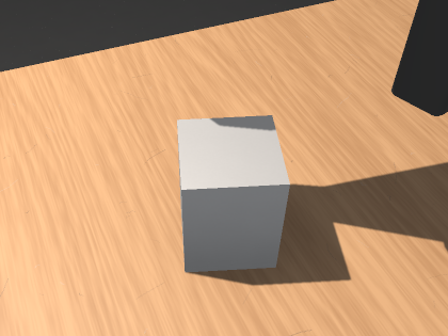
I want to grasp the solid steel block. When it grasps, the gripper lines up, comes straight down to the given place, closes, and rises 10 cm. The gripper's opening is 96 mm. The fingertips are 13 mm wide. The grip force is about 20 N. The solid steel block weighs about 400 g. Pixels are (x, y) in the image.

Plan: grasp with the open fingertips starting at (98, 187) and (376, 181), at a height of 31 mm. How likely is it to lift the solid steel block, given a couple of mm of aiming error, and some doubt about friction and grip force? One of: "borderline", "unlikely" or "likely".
likely
